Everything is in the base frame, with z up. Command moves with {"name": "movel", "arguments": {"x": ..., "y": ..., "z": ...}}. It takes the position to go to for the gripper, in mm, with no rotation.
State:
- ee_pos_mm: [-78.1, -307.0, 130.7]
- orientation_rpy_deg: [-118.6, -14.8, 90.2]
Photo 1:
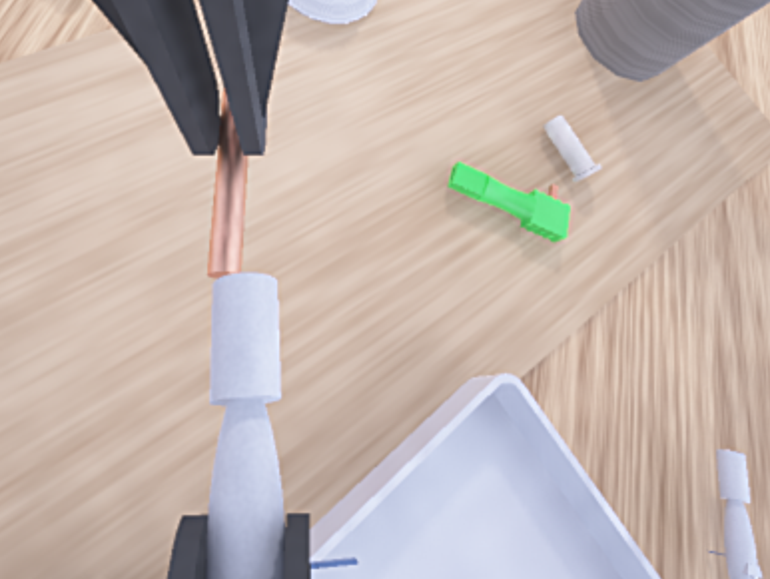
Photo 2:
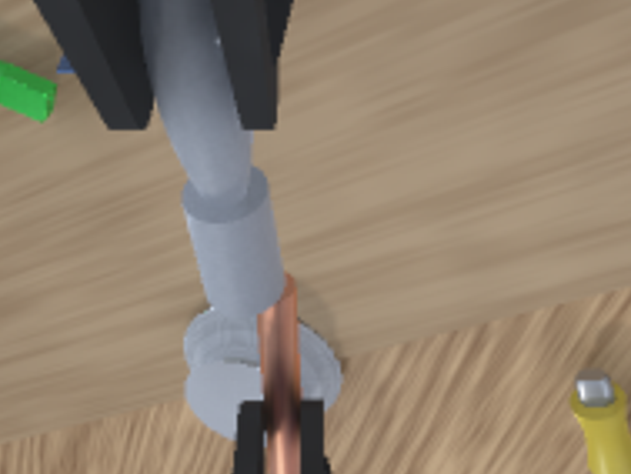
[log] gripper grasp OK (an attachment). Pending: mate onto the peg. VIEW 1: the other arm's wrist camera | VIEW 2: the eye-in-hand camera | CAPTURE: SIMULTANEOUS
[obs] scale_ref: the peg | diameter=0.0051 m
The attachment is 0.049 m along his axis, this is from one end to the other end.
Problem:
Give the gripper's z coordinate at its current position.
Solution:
130.7
